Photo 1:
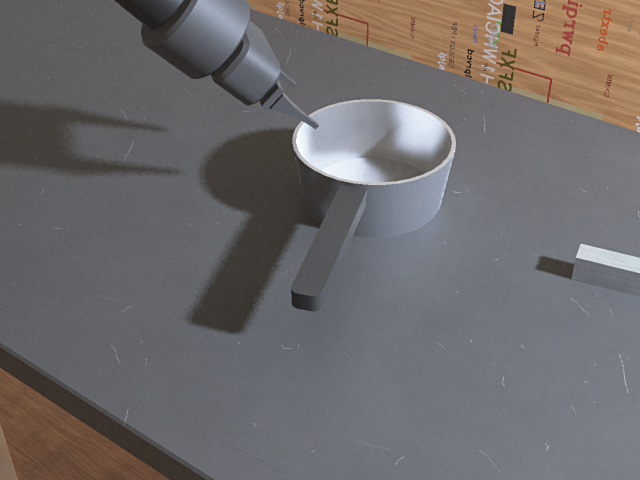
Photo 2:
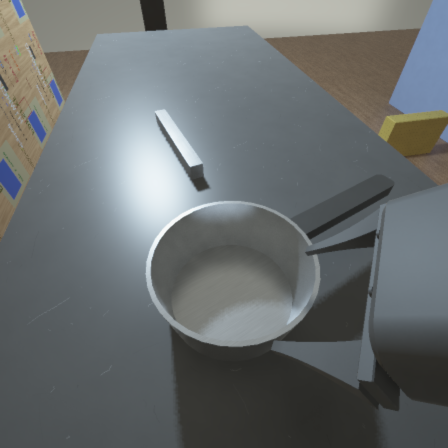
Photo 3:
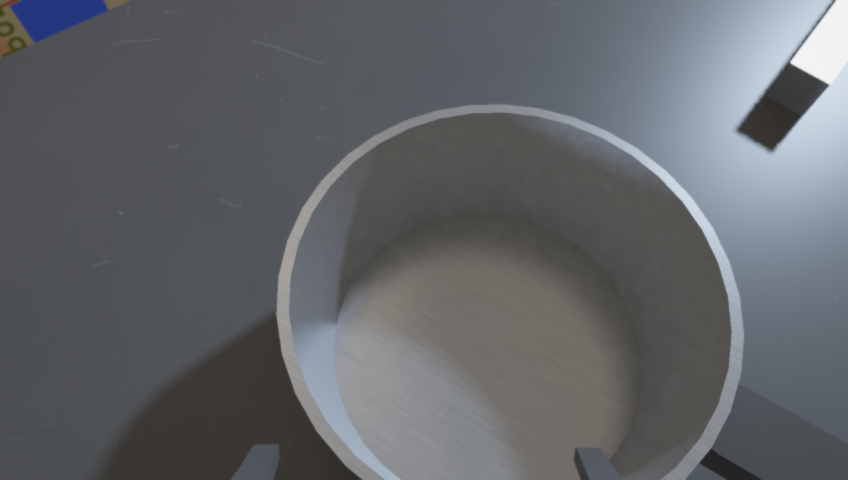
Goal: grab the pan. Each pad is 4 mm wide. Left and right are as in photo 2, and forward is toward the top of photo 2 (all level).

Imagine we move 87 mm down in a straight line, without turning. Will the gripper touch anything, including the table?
Yes.
